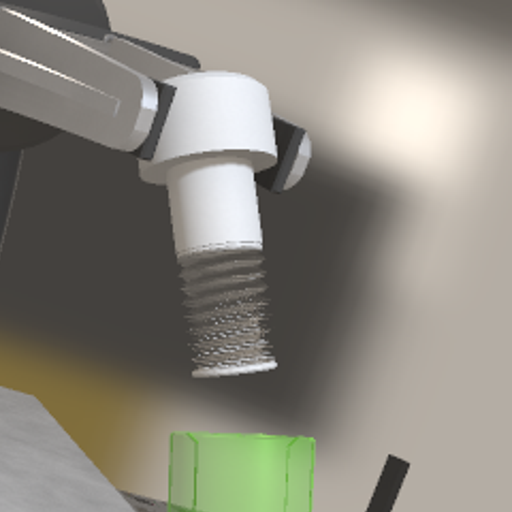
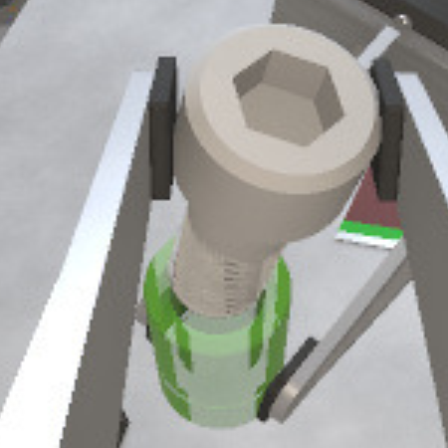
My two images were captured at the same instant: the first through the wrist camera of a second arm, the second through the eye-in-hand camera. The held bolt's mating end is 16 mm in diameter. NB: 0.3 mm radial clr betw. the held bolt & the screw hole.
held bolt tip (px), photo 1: (234, 372)
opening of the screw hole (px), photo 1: (242, 434)
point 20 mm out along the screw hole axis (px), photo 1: (246, 321)
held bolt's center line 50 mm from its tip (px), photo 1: (200, 105)
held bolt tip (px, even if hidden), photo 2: (215, 275)
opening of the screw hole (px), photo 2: (217, 287)
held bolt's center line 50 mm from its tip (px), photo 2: (284, 108)
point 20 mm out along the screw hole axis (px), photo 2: (215, 233)
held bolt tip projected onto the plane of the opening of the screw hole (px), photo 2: (216, 303)
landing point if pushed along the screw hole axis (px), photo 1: (232, 434)
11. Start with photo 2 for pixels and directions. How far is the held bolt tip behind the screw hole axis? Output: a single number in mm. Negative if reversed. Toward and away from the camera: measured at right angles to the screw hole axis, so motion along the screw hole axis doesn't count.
-3
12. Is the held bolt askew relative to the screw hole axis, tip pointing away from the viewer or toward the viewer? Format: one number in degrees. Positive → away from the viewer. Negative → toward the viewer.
1
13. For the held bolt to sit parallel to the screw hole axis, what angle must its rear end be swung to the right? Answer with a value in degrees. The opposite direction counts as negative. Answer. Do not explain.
-11
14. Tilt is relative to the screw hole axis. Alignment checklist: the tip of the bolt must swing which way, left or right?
right
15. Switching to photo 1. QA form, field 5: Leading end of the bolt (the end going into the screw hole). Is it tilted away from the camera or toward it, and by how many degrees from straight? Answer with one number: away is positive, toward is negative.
6°
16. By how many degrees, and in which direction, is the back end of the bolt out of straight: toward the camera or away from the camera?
6°, toward the camera
